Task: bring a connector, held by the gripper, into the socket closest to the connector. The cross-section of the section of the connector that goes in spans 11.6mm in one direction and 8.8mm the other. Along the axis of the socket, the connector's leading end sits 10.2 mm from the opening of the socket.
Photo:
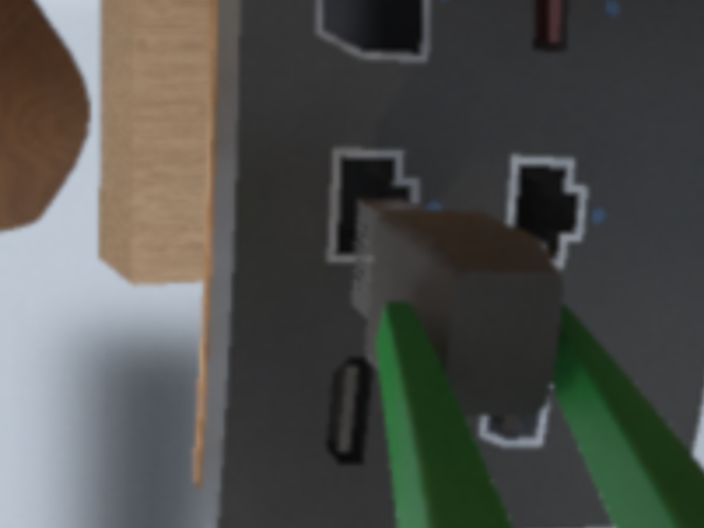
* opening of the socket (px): [365, 206]
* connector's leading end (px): [383, 252]
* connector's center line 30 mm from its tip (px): [486, 331]
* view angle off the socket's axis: 18°
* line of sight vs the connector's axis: 22°
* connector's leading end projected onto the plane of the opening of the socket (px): [359, 234]

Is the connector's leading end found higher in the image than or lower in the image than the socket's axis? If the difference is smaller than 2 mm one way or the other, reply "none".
lower

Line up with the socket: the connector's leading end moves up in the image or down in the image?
up

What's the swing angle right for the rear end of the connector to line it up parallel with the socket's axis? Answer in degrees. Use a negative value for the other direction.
-1

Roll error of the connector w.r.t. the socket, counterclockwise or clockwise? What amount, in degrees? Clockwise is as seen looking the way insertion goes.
0°
